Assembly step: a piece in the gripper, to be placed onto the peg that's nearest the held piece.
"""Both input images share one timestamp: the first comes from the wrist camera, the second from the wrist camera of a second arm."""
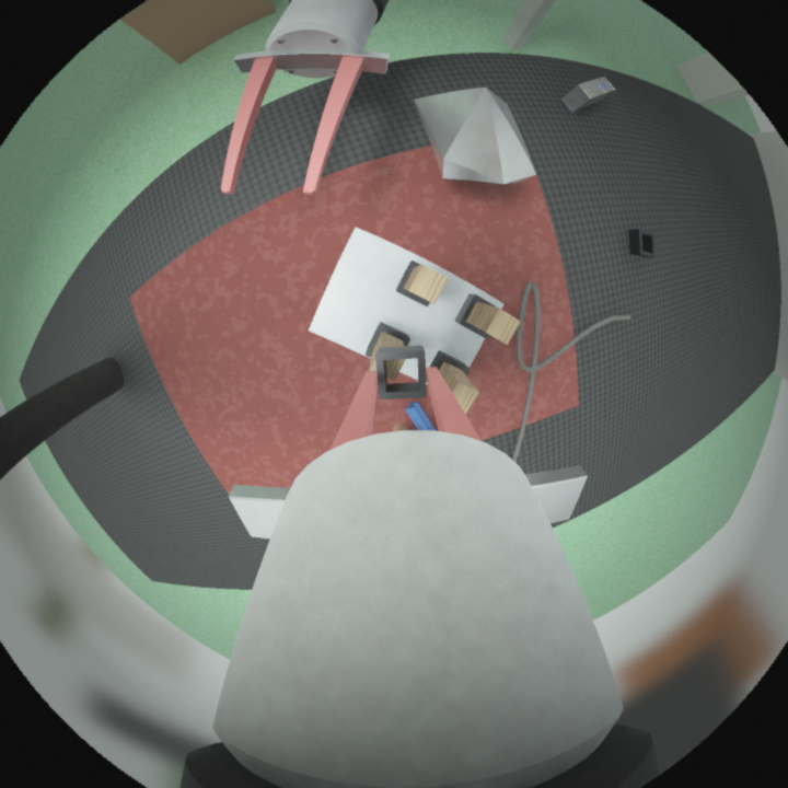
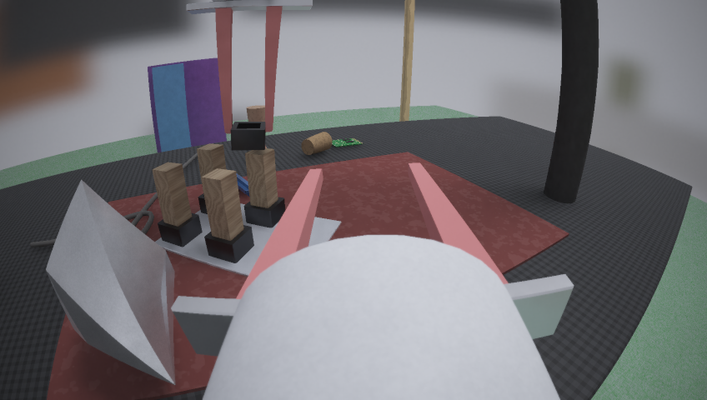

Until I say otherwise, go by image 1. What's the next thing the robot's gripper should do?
Tilt the piece's back end 4° right and 2° to the far side, pivoting on its leading end. Turn it 30° clockwise, as seen from its back end. Shift the piece 9.1 mm left and 2.1 mm to the near side. Then guide it straight on.
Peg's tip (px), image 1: (387, 363)
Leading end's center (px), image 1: (402, 368)
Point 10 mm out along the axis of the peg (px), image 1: (387, 368)
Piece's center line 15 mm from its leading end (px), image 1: (401, 374)
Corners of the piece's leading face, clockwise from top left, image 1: (378, 347), (423, 345), (425, 388), (381, 390)
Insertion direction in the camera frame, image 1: [-0.02, -0.38, 0.93]
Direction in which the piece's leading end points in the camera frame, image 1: [0.05, -0.34, 0.94]
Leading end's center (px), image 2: (249, 145)
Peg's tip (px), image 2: (259, 151)
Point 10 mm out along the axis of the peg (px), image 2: (259, 140)
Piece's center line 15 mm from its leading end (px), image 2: (248, 128)
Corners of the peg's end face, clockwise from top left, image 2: (244, 153), (256, 147), (274, 149), (263, 155)
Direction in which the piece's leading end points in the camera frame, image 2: [-0.10, 0.90, 0.43]
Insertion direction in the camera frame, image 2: [-0.02, 0.91, 0.41]
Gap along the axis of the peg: 5.8 mm
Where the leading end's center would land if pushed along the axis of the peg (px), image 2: (249, 151)
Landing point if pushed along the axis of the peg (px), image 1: (401, 365)

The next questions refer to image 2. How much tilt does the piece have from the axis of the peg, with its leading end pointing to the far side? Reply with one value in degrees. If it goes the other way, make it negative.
+3

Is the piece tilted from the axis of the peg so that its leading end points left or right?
Left
